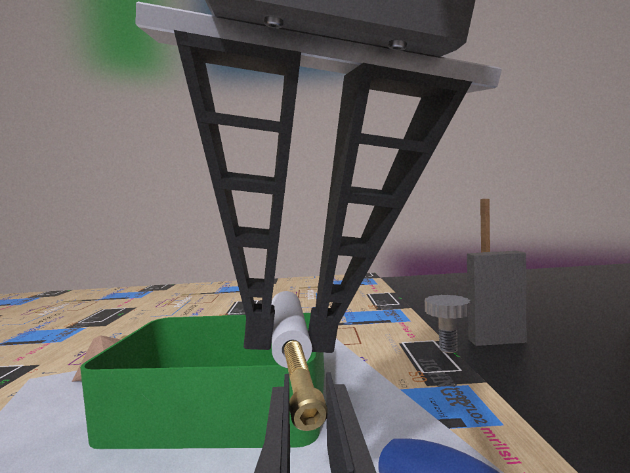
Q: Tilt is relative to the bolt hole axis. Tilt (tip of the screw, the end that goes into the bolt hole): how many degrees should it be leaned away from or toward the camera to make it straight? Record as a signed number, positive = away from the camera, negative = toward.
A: 6.8°
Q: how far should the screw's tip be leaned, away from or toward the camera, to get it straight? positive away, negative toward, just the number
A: +6.8°
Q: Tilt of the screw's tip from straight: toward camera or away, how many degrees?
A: Toward, 6.8°
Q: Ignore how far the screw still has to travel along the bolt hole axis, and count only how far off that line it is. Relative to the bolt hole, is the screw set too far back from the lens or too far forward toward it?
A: Too far forward toward the lens, 5.0 mm.
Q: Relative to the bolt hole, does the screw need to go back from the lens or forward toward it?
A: Back from the lens, 5.0 mm.
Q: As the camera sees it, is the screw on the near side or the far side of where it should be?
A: the near side
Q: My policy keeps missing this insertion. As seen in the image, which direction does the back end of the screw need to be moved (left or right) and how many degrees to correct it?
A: Left, 3.2 degrees
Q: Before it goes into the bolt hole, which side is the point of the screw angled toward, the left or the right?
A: It's angled toward the left.
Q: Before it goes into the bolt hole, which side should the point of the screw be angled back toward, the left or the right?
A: It should be angled back toward the right.
